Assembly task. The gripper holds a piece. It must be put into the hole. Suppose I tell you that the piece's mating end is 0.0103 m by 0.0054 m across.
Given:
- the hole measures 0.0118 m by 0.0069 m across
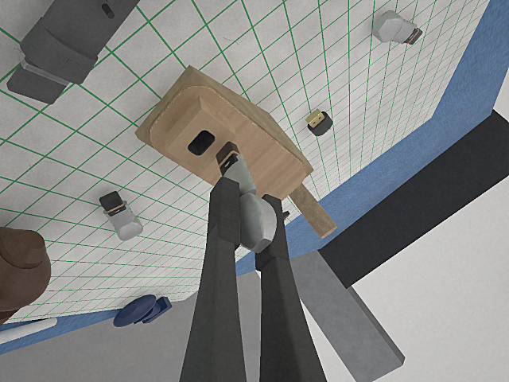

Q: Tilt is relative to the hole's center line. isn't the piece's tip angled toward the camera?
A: yes

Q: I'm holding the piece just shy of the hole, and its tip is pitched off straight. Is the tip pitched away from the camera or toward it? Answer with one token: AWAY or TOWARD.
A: TOWARD

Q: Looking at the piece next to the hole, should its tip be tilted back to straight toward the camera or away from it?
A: Its tip should be tilted back away from the camera.

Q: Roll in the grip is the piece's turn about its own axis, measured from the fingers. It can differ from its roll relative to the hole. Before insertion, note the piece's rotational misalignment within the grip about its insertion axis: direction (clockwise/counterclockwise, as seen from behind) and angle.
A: Clockwise, 12°

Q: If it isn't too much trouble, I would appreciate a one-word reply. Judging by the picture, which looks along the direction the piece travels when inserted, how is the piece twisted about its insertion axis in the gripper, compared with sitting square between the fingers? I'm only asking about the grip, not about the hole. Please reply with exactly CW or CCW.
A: CW

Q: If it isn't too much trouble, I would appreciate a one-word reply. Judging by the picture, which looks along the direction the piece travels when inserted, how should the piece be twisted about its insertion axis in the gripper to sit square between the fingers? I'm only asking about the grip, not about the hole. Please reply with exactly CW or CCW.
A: CCW

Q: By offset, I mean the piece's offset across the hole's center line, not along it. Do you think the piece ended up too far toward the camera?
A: No

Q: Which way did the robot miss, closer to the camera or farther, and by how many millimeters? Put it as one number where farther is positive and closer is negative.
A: +6 mm

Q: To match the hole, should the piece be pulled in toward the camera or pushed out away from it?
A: Pulled in

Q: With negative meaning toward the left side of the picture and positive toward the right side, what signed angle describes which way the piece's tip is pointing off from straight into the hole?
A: -4°

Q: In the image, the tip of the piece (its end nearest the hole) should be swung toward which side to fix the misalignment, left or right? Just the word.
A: right

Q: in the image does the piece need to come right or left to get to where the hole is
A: left

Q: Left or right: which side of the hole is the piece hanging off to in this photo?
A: right

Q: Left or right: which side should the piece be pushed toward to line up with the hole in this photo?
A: left
